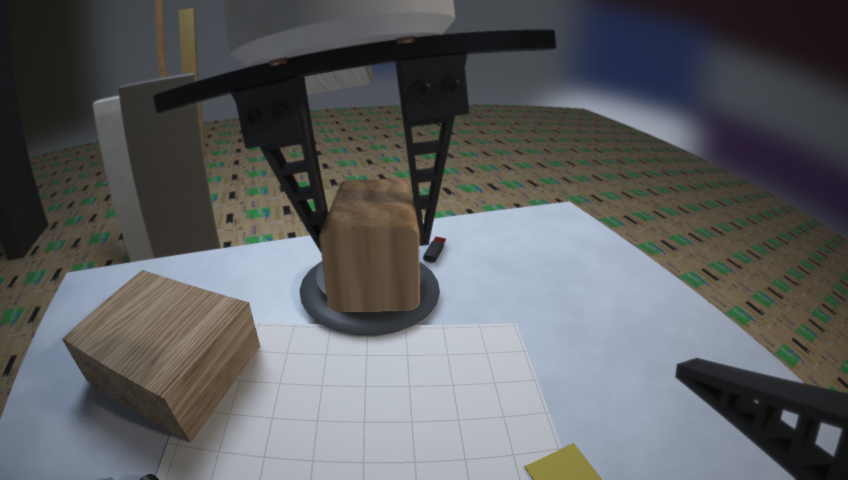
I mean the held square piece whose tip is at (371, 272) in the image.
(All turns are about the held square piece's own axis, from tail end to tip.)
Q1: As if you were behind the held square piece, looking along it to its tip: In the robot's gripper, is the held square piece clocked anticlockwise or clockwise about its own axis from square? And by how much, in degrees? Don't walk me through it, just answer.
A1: Anticlockwise, 7°

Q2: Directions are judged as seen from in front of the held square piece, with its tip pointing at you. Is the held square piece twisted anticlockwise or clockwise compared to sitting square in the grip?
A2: Clockwise

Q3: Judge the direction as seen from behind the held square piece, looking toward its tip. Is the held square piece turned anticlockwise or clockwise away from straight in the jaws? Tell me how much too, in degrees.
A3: Anticlockwise, 7°
